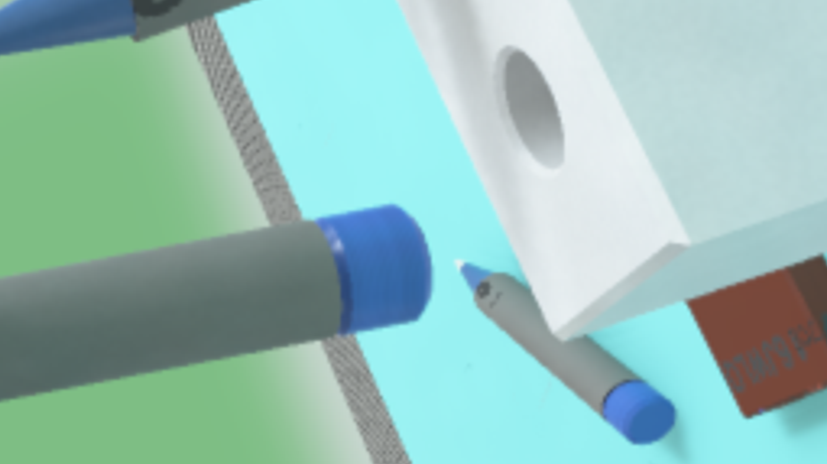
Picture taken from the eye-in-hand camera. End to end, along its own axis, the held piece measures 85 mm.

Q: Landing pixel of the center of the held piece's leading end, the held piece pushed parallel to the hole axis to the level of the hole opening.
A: (588,200)
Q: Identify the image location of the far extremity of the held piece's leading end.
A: (394,264)
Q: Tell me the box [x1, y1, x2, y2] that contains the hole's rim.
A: [497, 53, 560, 171]
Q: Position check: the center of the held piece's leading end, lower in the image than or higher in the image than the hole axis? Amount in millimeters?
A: Lower, 9 mm
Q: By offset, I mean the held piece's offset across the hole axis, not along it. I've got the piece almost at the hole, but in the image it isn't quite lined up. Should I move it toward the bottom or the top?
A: top
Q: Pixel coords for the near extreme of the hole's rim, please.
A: (552,101)
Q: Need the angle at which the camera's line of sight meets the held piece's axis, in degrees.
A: 69°
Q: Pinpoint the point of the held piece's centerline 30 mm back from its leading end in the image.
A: (83,323)
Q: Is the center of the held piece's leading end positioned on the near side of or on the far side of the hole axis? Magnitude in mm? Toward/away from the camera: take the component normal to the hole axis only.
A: Near side, 6 mm
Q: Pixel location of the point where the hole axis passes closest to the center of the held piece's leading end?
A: (360,171)
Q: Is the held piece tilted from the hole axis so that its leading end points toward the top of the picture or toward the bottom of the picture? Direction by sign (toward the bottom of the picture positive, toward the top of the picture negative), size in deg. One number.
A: 8
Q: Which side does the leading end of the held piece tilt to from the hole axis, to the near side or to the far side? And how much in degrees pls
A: Far side, 5°
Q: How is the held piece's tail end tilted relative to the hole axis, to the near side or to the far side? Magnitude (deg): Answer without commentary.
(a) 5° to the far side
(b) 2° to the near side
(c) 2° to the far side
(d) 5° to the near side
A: d
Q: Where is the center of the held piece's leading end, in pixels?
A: (411,261)
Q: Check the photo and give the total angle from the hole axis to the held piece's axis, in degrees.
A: 10°
